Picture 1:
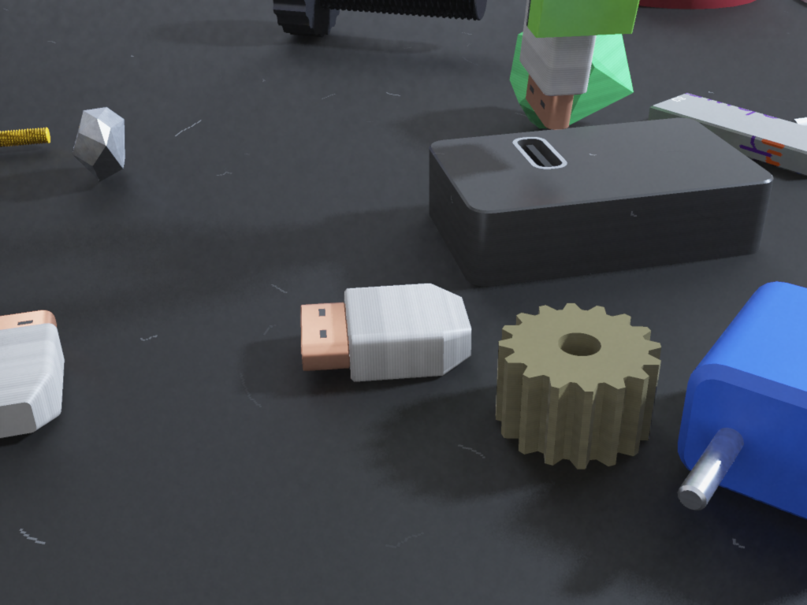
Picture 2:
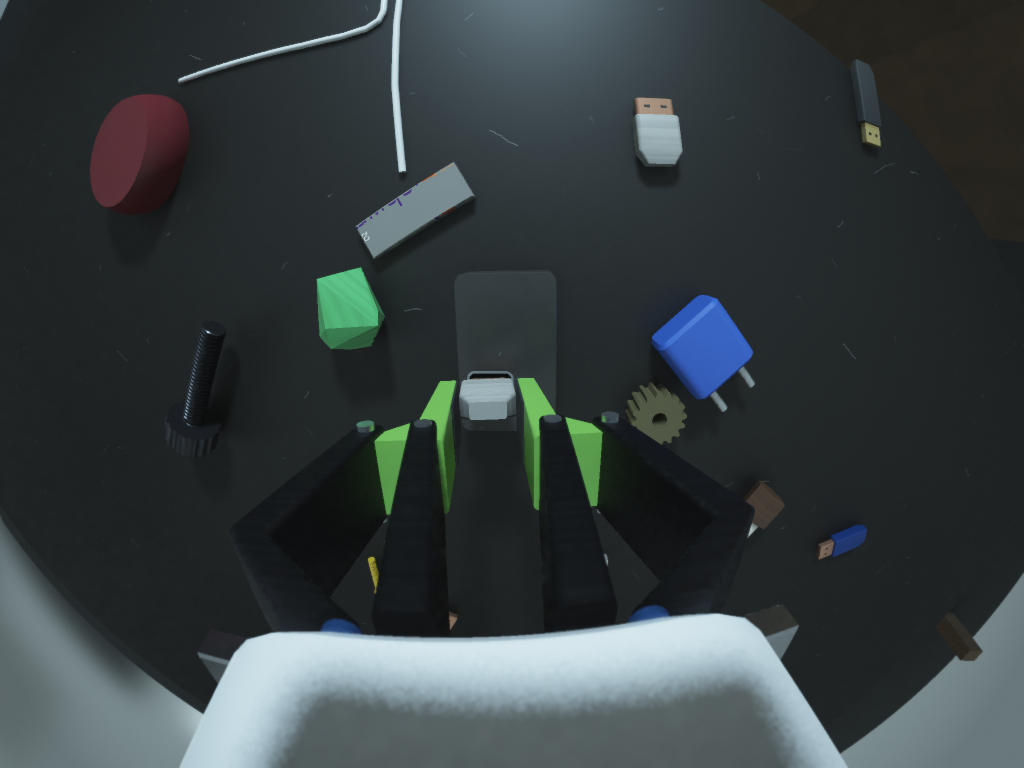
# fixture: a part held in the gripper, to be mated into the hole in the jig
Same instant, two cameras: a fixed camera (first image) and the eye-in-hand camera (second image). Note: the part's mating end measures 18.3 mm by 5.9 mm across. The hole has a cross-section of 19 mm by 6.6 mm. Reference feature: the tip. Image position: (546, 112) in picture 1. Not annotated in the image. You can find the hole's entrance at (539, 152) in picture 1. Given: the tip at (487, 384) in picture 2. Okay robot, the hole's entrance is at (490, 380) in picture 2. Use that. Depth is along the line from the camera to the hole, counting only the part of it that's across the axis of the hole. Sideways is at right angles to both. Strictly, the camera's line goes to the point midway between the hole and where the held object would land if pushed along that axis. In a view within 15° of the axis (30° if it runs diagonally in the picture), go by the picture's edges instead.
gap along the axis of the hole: 10.2 mm
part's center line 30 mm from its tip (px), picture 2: (487, 407)
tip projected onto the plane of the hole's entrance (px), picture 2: (490, 377)

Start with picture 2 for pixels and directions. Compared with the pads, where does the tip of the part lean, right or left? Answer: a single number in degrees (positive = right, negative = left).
0.0
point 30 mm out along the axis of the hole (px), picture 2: (481, 403)

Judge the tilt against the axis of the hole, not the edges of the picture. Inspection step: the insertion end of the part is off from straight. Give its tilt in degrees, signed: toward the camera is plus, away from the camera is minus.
-4.6°

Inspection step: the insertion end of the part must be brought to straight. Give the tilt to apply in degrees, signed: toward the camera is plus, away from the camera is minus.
4.6°
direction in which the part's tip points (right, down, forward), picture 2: [-0.06, -0.28, 0.96]
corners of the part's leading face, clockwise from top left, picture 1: (523, 96), (545, 95), (571, 129), (547, 130)
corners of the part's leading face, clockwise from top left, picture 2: (465, 378), (508, 377), (508, 390), (466, 392)

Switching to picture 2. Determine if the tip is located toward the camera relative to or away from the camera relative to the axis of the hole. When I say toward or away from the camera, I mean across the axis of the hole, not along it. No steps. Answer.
toward

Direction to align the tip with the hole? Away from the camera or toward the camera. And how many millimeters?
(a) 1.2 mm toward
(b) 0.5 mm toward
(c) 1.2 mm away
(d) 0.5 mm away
c

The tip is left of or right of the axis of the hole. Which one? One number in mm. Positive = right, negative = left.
-0.5
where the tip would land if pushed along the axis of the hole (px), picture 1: (544, 151)
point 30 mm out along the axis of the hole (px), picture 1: (546, 30)
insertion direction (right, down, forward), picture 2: [0.07, -0.31, 0.95]

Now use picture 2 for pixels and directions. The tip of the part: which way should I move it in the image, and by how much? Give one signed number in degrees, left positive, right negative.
-6.4°

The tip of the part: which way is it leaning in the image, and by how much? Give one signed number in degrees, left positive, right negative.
6.4°
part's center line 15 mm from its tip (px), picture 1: (555, 53)

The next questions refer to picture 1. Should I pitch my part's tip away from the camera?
No.

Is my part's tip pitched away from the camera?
Yes.

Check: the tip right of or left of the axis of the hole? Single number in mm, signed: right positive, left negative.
1.2

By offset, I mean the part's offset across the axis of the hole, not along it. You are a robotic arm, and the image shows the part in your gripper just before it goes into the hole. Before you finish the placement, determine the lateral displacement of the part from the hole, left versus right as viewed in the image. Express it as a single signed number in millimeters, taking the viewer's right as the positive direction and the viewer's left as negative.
+1.2 mm
